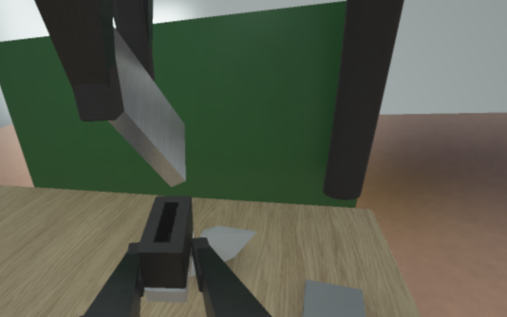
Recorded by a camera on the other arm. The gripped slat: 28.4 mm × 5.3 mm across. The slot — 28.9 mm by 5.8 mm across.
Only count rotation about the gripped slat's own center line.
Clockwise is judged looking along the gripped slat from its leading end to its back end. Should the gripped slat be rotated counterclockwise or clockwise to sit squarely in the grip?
clockwise
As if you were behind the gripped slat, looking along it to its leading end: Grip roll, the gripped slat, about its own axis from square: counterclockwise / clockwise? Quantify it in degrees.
clockwise, 5 degrees
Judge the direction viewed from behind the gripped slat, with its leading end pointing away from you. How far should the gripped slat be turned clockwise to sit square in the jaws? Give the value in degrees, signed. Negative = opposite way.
-5
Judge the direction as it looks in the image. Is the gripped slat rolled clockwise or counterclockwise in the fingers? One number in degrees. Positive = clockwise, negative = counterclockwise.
5
